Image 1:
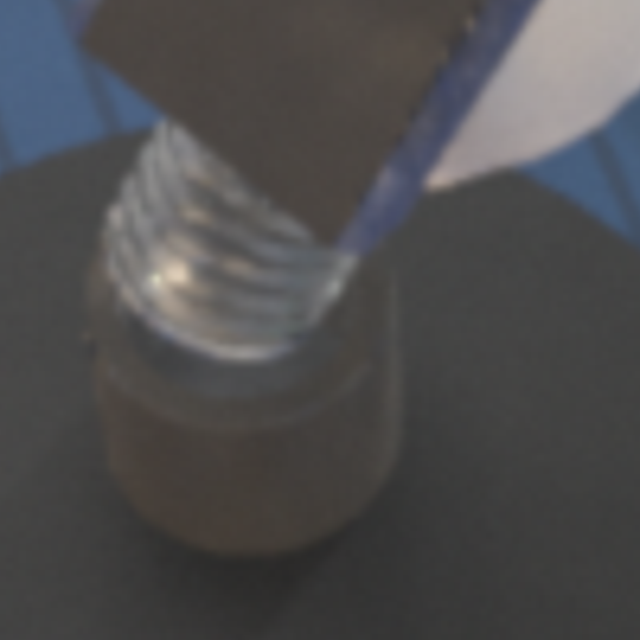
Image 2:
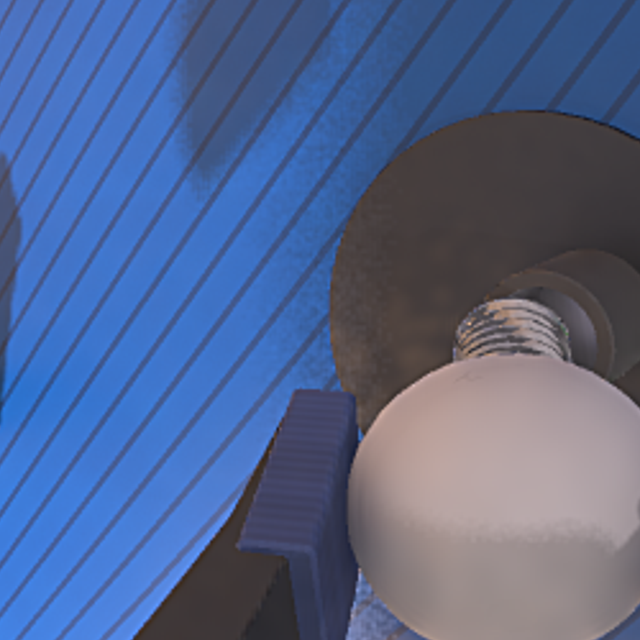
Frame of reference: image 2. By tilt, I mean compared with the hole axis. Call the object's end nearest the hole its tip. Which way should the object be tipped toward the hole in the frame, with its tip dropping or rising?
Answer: dropping
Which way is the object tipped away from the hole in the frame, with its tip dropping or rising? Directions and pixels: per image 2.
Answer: rising
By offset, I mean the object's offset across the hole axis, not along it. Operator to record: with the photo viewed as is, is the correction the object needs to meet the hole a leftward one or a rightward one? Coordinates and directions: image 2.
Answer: Rightward
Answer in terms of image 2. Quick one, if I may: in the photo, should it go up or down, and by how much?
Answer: Down, 0.8 mm
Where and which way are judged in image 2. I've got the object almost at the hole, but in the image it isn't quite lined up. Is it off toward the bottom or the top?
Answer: top
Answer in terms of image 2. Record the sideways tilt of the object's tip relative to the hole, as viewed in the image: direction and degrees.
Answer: Left, 25°
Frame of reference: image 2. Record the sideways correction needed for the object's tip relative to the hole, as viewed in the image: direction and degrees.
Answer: Right, 25°
